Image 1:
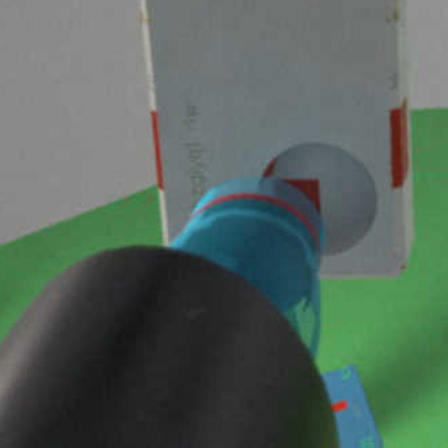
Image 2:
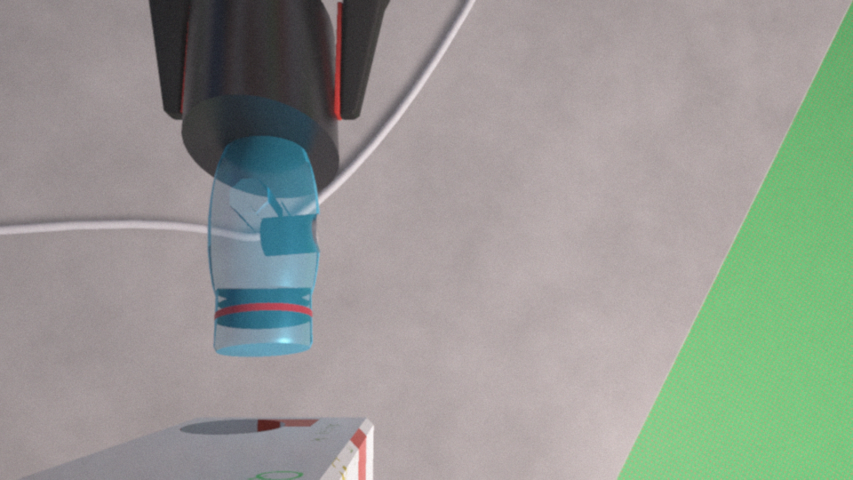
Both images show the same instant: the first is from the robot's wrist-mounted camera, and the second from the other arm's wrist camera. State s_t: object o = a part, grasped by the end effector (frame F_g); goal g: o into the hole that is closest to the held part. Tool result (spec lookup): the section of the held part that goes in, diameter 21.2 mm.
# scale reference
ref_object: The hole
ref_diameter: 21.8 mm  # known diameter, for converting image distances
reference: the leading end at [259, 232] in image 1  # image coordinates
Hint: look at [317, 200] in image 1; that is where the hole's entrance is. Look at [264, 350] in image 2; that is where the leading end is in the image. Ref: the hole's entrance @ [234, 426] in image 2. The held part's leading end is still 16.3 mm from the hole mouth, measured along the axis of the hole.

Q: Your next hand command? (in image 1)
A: Tilt the part's back end 5° to the left and 9° toward the top of the picture, pivoting on its leading end. Move the part 6 mm to the right. Then slide it straight in.
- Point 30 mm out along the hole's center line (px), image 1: [272, 270]
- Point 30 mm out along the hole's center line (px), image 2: [241, 288]
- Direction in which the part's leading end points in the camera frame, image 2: [0.08, 0.94, -0.32]
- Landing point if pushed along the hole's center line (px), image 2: [260, 426]
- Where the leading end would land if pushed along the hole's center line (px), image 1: [284, 198]
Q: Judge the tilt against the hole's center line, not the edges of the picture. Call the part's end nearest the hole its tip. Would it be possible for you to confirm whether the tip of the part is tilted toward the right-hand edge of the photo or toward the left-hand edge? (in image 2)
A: It is tilted toward the right-hand edge.
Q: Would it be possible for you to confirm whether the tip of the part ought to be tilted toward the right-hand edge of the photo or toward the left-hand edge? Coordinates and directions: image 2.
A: It ought to be tilted toward the left-hand edge.
